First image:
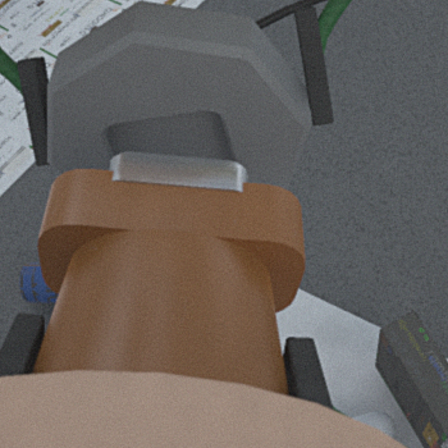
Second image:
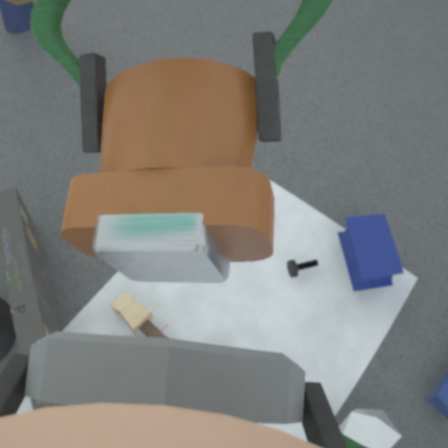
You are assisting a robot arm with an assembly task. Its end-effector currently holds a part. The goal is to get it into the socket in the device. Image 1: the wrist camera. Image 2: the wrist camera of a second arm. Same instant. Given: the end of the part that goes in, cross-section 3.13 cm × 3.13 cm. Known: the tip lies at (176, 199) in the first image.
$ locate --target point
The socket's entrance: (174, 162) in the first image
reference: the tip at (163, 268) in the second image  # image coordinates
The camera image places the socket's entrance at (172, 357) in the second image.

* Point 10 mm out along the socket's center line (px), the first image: (171, 189)
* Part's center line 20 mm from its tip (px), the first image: (170, 266)
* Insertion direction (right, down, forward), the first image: [0.05, -0.67, 0.75]
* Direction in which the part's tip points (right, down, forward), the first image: [0.05, -0.67, 0.75]
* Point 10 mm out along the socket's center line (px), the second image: (175, 322)
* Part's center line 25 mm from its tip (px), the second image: (172, 185)
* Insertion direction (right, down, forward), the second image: [-0.08, 0.93, -0.36]
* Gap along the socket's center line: 22.9 mm
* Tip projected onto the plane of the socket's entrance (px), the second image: (154, 352)
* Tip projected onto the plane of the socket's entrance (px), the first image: (181, 134)
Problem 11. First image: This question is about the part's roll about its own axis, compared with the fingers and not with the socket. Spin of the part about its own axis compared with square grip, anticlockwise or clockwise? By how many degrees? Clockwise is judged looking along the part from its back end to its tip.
0 degrees
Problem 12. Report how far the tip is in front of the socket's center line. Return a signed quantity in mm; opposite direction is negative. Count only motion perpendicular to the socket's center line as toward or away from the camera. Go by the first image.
10.8
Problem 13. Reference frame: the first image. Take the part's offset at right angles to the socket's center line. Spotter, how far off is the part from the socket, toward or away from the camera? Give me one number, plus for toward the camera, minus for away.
+10.8 mm
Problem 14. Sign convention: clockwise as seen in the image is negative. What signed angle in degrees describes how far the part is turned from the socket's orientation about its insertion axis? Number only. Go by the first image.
-18
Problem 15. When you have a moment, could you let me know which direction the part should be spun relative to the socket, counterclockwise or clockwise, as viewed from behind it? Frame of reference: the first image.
Counterclockwise
